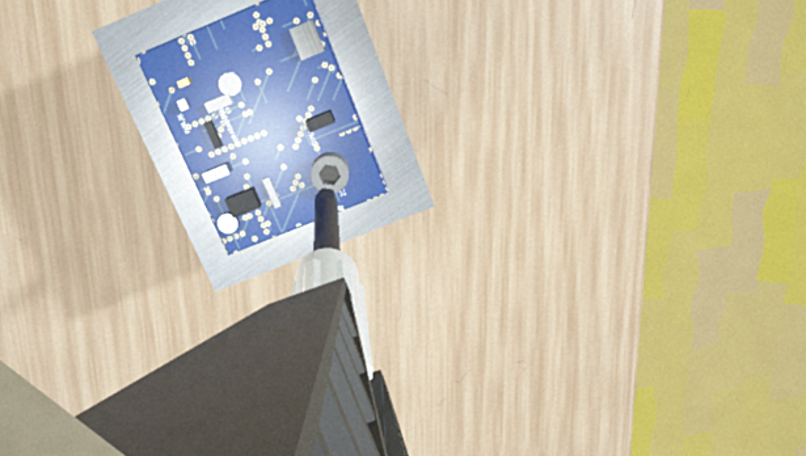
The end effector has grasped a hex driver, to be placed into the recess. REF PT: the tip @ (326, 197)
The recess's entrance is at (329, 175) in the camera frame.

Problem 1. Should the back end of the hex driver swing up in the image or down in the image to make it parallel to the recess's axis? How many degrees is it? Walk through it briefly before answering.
Tip at (326, 197)
50 mm back along its center line: (327, 259)
If it were straight, that would be at (318, 238)
The difference has a component of 21.8 px down in the image
At about 3.94 px/mm, that's 21.8 / 3.94 = 5.5 mm
Its back end leans asin(5.5 / 50) = 6° that way, so its tip points up in the image
Answer: up, 6 degrees

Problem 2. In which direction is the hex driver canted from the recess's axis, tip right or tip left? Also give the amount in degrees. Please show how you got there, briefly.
Tip at (326, 197)
50 mm back along its center line: (327, 259)
If it were straight, that would be at (318, 238)
The difference has a component of 8.5 px right
At about 4.08 px/mm, that's 8.5 / 4.08 = 2.1 mm
Its back end leans asin(2.1 / 50) = 2° that way, so its tip points left
Answer: left, 2 degrees

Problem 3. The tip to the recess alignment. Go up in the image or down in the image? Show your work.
Tip at (326, 197), recess at (329, 175)
Gap along the axis ≈ 29.0 mm
Pushed straight in, it lands at (329, 180)
Its miss has a component of 5.3 px down in the image
Scale that way ≈ 2.94 px/mm
Offset = 5.3 / 2.94 = 1.8 mm
Answer: up
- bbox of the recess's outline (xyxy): [318, 164, 340, 185]
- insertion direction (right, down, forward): [0.00, -0.29, 0.96]
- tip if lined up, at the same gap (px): (326, 191)
